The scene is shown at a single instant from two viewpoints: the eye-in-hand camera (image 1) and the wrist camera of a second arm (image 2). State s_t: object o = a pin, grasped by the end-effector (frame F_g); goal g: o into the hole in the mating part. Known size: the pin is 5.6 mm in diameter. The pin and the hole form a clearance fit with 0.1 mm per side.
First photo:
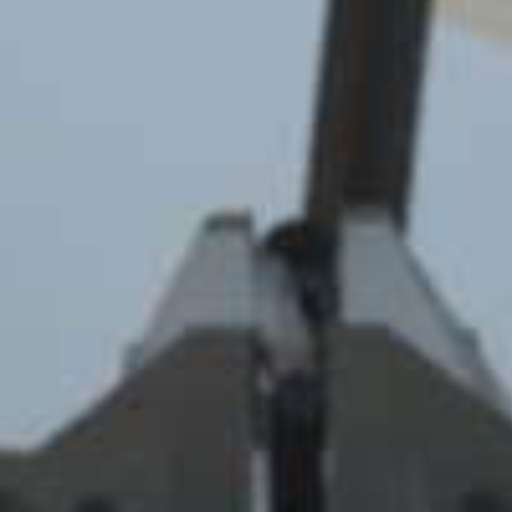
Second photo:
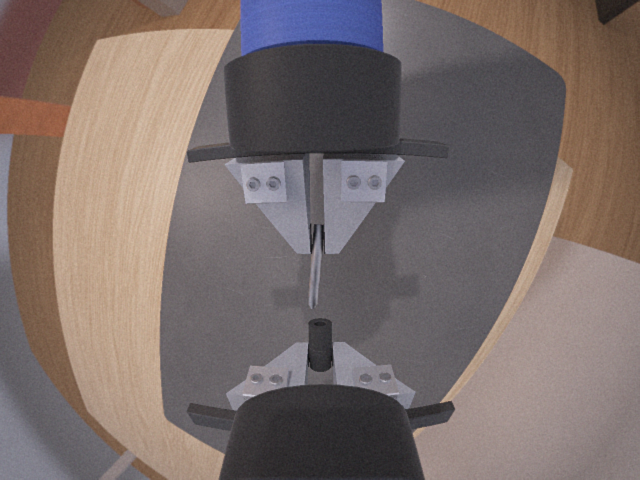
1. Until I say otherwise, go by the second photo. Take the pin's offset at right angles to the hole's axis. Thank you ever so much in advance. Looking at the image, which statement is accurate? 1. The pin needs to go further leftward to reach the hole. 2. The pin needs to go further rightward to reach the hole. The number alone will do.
2

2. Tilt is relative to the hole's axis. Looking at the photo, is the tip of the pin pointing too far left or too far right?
It's pointing too far left.

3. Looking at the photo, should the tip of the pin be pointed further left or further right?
It should be pointed further right.

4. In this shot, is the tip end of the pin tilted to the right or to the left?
It's tilted to the left.

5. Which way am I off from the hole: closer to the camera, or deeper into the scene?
Deeper into the scene.

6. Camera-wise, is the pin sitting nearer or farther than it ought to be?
farther

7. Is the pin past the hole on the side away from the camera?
Yes
